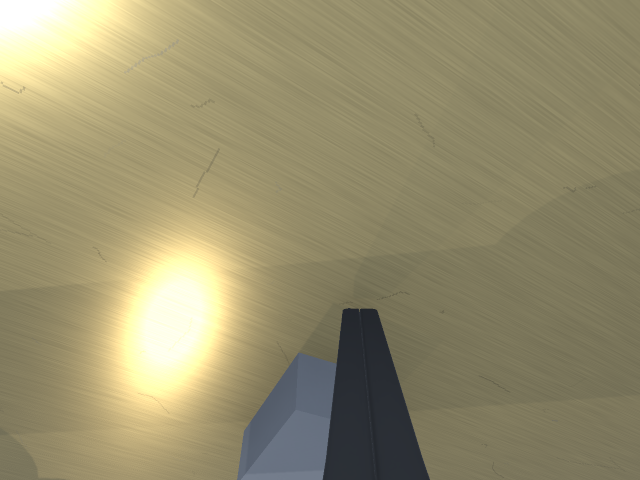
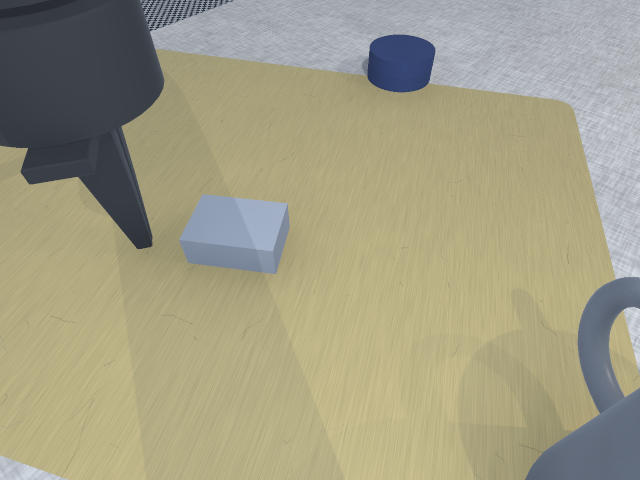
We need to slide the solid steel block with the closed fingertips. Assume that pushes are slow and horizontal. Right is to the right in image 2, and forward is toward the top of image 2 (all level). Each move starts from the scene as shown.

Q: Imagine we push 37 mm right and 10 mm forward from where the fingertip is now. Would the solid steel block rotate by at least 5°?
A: Yes.

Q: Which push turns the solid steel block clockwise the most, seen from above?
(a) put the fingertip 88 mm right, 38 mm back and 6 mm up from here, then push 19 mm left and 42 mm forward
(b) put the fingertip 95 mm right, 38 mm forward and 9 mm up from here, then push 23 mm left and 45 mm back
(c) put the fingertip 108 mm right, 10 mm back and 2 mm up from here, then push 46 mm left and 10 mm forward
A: (b)

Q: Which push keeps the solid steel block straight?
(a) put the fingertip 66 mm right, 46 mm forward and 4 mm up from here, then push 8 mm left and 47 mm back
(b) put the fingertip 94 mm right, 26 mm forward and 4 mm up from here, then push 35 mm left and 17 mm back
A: (b)

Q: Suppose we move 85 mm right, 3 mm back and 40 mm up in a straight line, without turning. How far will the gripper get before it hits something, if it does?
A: About 22 mm

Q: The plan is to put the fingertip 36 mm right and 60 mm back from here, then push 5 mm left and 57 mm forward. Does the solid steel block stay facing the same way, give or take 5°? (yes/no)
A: no

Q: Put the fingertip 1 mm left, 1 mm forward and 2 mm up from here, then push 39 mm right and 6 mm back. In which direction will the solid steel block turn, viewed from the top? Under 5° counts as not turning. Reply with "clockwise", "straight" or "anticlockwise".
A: anticlockwise

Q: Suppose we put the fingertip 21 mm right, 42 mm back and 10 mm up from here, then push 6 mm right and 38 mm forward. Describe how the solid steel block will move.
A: It slides, and turns clockwise by about 20° (seen from above).

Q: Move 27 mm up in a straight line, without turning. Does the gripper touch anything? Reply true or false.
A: false

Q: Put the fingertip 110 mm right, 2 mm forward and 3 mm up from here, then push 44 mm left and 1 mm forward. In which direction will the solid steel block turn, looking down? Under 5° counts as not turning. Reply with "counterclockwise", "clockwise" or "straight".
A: straight

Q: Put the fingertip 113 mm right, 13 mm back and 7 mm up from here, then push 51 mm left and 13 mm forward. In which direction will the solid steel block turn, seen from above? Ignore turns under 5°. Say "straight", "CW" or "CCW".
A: straight
